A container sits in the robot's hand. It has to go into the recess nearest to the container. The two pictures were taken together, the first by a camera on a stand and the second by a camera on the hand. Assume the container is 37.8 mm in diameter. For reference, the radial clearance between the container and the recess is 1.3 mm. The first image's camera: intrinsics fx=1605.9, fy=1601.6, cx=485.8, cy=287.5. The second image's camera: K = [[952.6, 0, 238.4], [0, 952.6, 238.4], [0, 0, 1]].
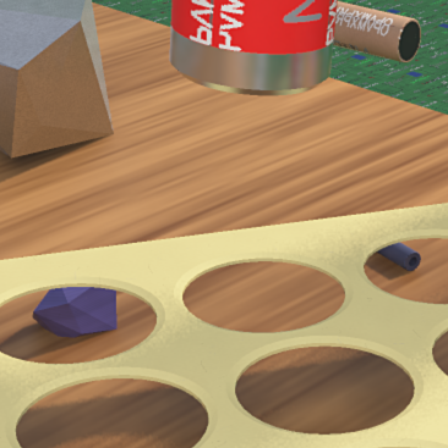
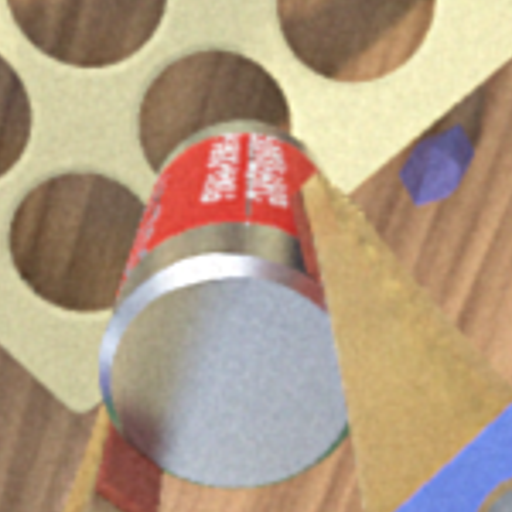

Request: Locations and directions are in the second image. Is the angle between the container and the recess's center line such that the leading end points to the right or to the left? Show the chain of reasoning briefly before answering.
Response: Leading end at (243, 207)
50 mm back along its center line: (236, 319)
If it were straight, that would be at (254, 298)
The difference has a component of 18.4 px to the left
At about 6.37 px/mm, that's 18.4 / 6.37 = 2.9 mm
Its tail end leans asin(2.9 / 50) = 3° that way, so its leading end points to the right
So: Right
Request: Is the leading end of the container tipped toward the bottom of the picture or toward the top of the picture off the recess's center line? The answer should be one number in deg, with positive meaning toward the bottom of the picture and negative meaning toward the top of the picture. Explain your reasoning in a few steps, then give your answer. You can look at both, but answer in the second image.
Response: Leading end at (243, 207)
50 mm back along its center line: (236, 319)
If it were straight, that would be at (254, 298)
The difference has a component of 20.5 px toward the bottom of the picture
At about 5.89 px/mm, that's 20.5 / 5.89 = 3.5 mm
Its tail end leans asin(3.5 / 50) = 4° that way, so its leading end points toward the top of the picture
So: -4
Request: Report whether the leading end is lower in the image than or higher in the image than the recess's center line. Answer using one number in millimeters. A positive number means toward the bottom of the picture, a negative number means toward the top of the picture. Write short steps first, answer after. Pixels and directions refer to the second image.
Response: Leading end at (243, 207), recess at (215, 128)
Gap along the axis ≈ 54.9 mm
Pushed straight in, it lands at (236, 147)
Its miss has a component of 18.3 px toward the bottom of the picture
Scale that way ≈ 3.78 px/mm
Offset = 18.3 / 3.78 = 4.8 mm
So: +4.8
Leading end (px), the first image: (249, 72)
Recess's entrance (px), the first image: (264, 290)
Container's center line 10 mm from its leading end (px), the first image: (252, 31)
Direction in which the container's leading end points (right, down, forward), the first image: [-0.13, 0.90, 0.41]
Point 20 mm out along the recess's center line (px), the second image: (216, 146)
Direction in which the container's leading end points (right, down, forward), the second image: [0.03, -0.38, 0.92]
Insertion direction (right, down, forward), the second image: [-0.03, -0.32, 0.95]
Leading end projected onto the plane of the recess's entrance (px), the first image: (252, 278)
